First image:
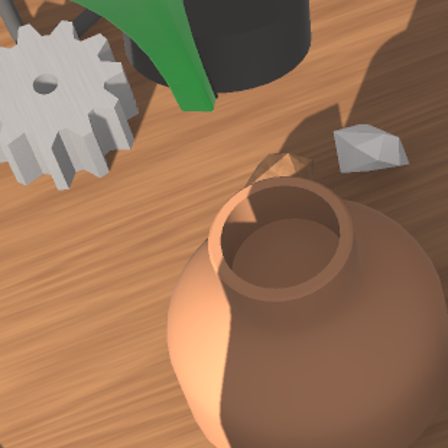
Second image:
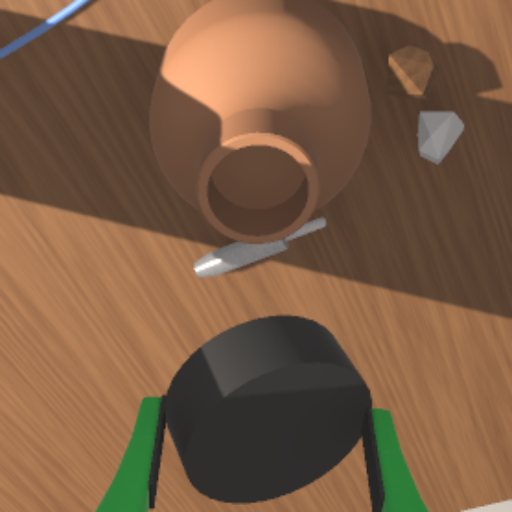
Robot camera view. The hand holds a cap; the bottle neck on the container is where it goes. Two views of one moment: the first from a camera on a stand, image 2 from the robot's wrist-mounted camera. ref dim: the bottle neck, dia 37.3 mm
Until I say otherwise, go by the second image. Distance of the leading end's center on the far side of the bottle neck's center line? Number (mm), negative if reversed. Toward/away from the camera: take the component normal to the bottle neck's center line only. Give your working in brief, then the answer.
The second image: leading end at (254, 389), bottle neck at (257, 192)
The first image: leading end at (218, 42), bottle neck at (280, 236)
Let g be the gap along the axis, d the offset away from the second image's camera, and s the offset to the right in the second image
s ≈ -0.1 mm
In the second image it looks 41.9 mm out along the axis: 0.49 g + 0.87 d = 41.9
In the first image it looks 45.8 mm out along the axis: 0.53 g - 0.3 d + 0.79 s = 45.8
Solving: g = 86.3 mm, d = -0.5 mm
So: -0.5
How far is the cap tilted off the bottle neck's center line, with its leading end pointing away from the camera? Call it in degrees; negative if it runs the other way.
-3
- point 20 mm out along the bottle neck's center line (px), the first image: (267, 195)
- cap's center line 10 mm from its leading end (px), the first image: (215, 4)
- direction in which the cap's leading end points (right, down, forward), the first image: [-0.04, 0.75, 0.66]
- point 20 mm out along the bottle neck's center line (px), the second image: (257, 228)
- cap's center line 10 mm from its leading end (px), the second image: (271, 421)
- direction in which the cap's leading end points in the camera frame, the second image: [-0.30, -0.67, 0.68]
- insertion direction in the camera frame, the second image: [0.07, -0.68, 0.73]
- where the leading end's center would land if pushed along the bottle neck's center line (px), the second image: (257, 191)
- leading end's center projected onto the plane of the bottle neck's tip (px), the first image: (279, 236)
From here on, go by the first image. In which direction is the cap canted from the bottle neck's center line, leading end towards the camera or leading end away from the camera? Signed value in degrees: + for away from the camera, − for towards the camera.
-20
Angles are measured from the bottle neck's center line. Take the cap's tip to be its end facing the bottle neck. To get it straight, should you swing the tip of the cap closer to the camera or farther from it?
farther
